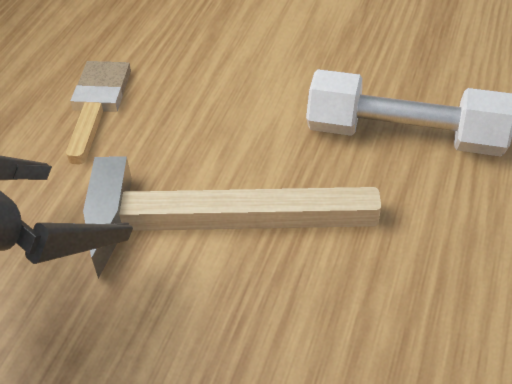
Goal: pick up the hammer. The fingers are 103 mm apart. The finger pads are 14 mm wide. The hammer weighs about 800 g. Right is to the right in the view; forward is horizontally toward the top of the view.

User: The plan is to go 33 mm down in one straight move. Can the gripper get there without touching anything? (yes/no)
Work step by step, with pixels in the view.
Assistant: Path of the gripper's tip: (86, 200) to (93, 224)
Height above the table: 43 mm to 10 mm
Nothing is in the way.
Answer: yes
